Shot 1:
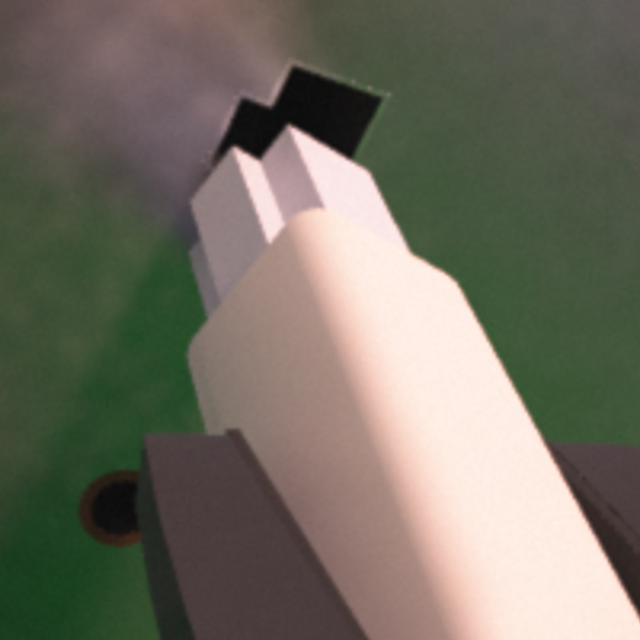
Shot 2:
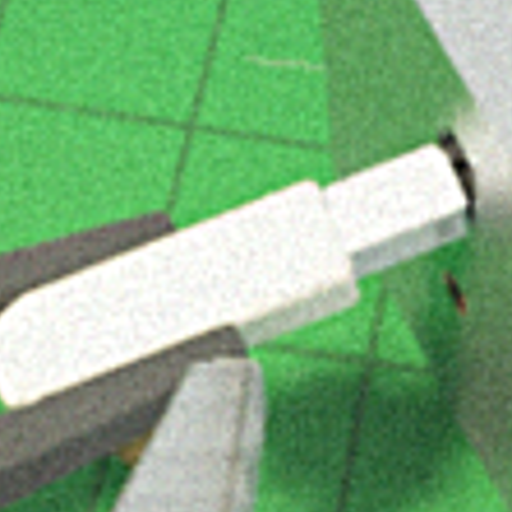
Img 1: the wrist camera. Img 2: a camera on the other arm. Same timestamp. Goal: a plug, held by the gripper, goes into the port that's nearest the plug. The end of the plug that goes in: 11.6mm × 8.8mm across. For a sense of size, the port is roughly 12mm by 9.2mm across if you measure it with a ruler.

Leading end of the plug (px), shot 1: [276, 210]
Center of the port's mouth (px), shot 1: [299, 157]
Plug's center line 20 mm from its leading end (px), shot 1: [339, 369]
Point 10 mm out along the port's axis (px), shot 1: [346, 218]
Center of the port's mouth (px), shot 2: [461, 175]
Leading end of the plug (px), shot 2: [453, 194]
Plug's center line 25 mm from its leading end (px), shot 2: [257, 274]
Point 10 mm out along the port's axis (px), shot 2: [384, 208]
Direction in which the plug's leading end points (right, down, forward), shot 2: [0.92, -0.39, 0.10]
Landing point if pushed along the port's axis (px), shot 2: [460, 191]
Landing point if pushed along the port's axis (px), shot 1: [273, 205]

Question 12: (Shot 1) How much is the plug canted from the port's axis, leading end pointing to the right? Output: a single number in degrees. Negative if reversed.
5

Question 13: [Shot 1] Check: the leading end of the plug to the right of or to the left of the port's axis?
Left

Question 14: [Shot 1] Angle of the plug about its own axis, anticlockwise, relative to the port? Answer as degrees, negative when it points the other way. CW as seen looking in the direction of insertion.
-10

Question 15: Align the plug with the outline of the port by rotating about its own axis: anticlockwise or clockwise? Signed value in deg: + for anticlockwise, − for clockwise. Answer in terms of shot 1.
10

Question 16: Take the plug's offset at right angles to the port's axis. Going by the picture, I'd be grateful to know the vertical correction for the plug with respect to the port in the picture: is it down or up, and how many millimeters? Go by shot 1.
Up, 3.6 mm

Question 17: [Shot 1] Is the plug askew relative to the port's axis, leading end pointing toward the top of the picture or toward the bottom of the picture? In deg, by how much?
3° up
